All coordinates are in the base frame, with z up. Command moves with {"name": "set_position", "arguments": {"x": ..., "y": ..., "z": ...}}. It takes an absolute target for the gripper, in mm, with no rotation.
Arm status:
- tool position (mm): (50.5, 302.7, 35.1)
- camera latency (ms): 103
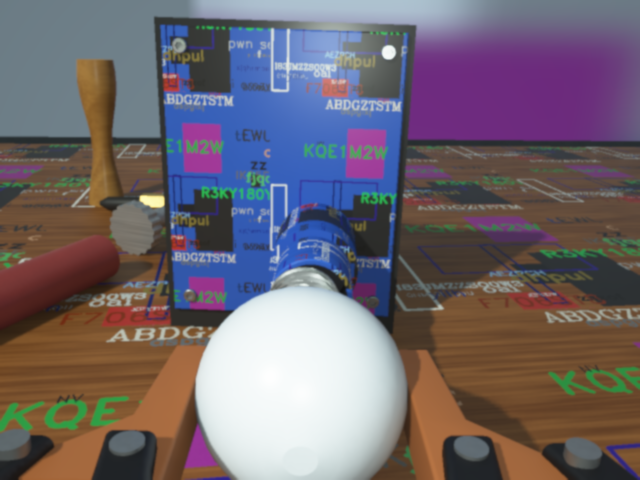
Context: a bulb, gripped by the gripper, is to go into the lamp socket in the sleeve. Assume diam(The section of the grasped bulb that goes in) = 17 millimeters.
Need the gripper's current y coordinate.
302.7 mm
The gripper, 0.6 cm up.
{"name": "set_position", "arguments": {"x": 50.5, "y": 302.7, "z": 41.1}}
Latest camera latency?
103 ms
